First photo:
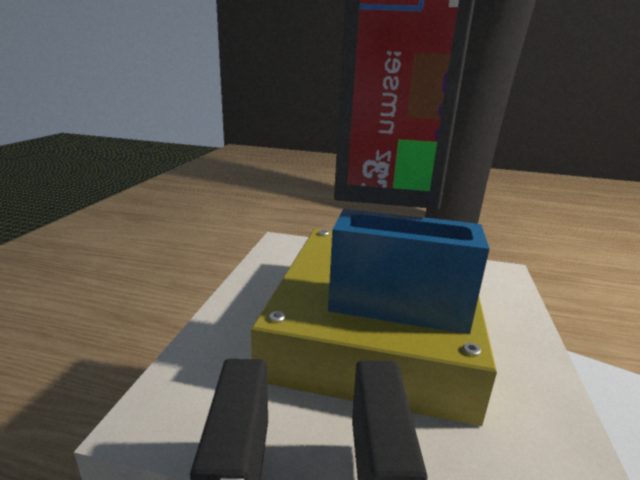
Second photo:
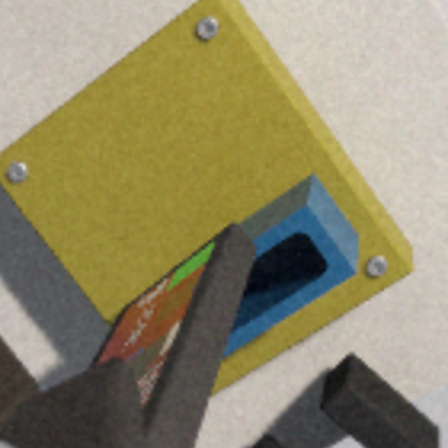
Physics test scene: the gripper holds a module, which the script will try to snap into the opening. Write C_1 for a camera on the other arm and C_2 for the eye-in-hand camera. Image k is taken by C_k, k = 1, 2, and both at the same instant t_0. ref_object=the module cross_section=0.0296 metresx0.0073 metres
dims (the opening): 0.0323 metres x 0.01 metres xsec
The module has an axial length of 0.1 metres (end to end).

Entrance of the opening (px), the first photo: (409, 226)
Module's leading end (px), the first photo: (386, 200)
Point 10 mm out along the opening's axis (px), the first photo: (414, 190)
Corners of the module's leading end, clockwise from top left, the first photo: (336, 192), (437, 201), (440, 209), (333, 200)
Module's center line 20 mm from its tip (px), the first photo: (393, 129)
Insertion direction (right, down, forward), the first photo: [-0.04, 0.91, 0.41]
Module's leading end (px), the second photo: (187, 281)
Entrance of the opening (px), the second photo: (248, 293)
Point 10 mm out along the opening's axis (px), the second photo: (242, 310)
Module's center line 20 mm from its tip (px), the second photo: (171, 316)
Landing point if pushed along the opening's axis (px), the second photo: (190, 275)
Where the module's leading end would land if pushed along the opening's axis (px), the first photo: (384, 211)
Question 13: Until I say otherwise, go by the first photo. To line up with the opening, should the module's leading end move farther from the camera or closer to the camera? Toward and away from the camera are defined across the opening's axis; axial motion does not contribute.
Closer
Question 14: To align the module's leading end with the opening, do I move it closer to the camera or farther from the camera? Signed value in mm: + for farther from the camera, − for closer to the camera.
-9
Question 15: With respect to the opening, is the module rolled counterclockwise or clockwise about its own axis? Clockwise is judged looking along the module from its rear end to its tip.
Counterclockwise
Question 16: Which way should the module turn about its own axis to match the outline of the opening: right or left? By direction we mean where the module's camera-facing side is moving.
Left
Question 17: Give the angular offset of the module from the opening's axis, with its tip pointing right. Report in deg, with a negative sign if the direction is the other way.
0
